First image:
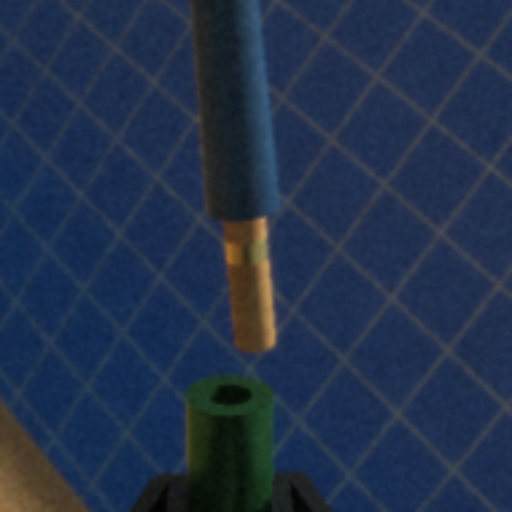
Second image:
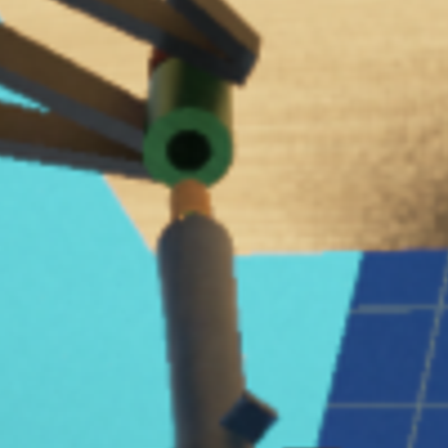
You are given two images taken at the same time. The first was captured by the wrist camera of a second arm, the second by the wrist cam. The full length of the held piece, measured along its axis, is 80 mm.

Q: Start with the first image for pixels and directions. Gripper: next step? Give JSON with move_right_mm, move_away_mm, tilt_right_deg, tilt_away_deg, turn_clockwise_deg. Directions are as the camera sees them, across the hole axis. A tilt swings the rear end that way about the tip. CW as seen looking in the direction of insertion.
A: {"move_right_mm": -2.3, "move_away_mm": -1.3, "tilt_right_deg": 5, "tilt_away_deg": 1, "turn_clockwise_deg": 0}
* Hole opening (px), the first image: (229,394)
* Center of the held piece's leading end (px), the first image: (255,344)
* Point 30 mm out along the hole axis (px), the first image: (230,65)
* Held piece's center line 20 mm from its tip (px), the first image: (235,129)
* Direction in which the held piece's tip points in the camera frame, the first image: [0.08, 0.87, 0.49]
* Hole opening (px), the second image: (188,151)
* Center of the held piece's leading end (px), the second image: (189,199)
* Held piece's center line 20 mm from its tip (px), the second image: (197,283)
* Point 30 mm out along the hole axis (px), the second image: (187,306)
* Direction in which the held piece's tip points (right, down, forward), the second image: [-0.08, -0.44, 0.89]
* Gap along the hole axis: 4.4 mm
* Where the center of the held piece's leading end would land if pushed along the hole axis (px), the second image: (189,178)
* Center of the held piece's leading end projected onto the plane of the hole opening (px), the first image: (254,388)
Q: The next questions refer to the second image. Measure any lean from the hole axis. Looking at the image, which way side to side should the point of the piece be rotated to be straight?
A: Right
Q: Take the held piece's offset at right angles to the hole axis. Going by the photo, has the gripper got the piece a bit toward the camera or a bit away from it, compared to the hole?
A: A bit away from the camera, 2.7 mm.
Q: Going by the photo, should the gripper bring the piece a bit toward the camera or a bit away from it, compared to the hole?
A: A bit toward the camera, 2.7 mm.
